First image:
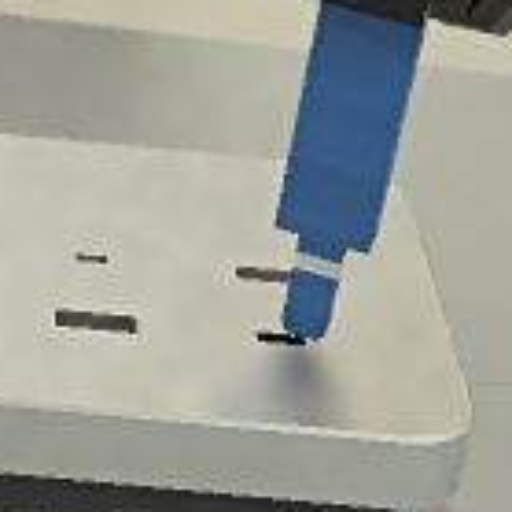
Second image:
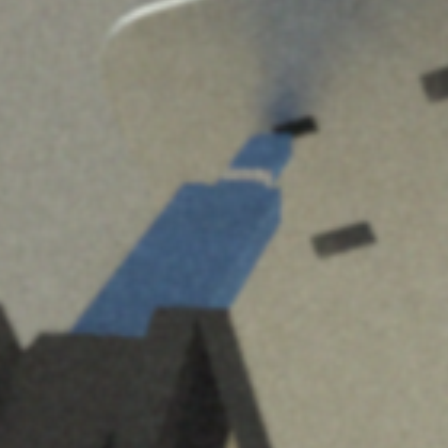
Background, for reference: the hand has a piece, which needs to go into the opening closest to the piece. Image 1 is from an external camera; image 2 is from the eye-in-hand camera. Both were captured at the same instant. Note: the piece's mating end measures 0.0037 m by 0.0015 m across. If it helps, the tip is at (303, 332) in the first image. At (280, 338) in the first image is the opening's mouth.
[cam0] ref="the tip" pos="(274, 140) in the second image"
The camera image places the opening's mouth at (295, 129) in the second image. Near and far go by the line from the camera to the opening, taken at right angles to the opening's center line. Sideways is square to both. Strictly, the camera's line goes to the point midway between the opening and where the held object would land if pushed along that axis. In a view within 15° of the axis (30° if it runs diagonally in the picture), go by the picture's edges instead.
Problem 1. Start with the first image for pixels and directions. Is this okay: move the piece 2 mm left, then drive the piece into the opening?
Not yet. Tilt the piece's tail end 10° away from the camera, pivoting on its tip. Twist it 19° counterclockwise, as seen from its tail end. Then make that move, and guide it straight in.
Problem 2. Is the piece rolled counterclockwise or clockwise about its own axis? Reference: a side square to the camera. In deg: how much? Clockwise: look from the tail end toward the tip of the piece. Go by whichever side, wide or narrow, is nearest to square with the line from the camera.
Unclear from this view: somewhere between 39° clockwise and 2° clockwise. A closer look or another angle would help.
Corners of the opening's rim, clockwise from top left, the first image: (255, 331), (304, 335), (306, 346), (257, 341)
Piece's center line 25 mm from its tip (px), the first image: (362, 64)
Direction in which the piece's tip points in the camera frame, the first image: [-0.07, 0.77, 0.64]
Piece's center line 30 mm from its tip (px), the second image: (113, 376)
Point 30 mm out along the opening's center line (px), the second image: (169, 433)
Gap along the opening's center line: 1 mm
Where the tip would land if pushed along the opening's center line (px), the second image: (277, 134)
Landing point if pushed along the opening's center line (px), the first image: (301, 340)
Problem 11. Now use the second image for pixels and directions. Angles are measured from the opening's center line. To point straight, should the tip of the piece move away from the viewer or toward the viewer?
toward
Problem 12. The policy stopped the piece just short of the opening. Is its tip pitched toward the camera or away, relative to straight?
Its tip is pitched away from the camera.
